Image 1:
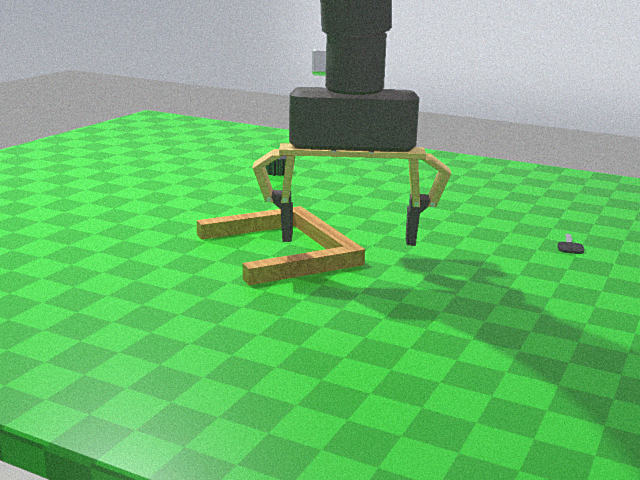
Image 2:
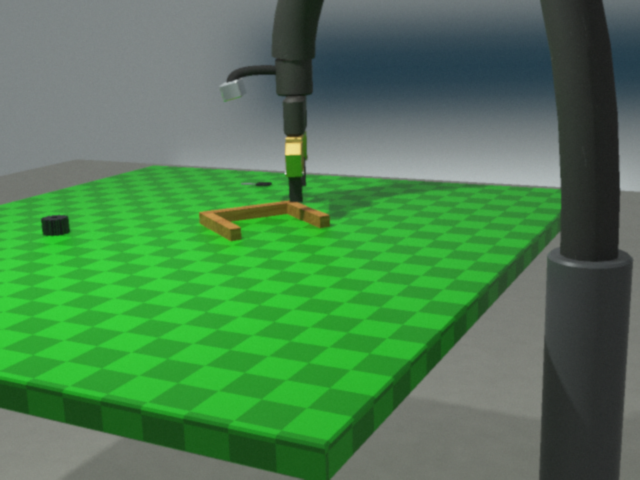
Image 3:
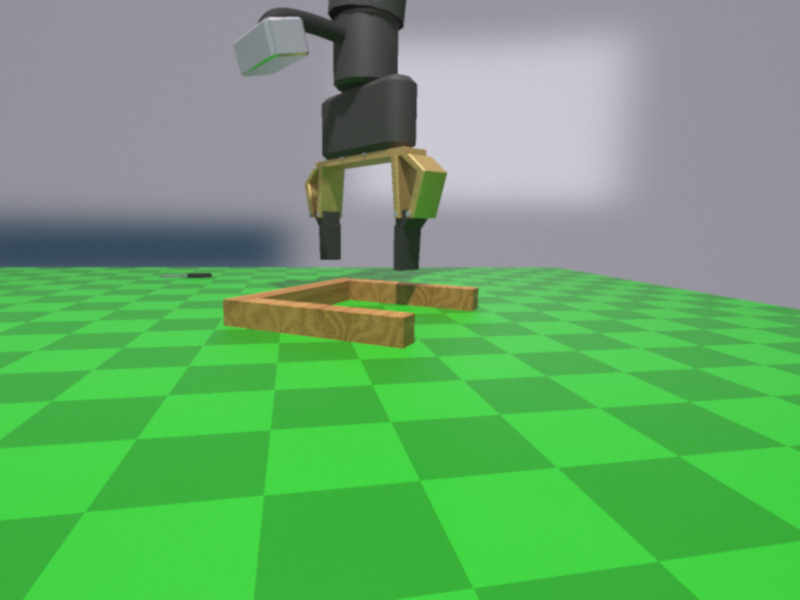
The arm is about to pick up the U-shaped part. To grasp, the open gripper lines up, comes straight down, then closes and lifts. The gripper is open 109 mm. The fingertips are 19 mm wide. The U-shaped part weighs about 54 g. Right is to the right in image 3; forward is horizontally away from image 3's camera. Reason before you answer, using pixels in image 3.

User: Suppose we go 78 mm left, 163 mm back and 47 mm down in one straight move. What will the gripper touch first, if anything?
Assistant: Path of the gripper's tip: (364, 264) to (204, 369)
Height above the table: 30 mm to -17 mm
After 98 mm, a finger hits the U-shaped part at (332, 305).
Answer: The U-shaped part
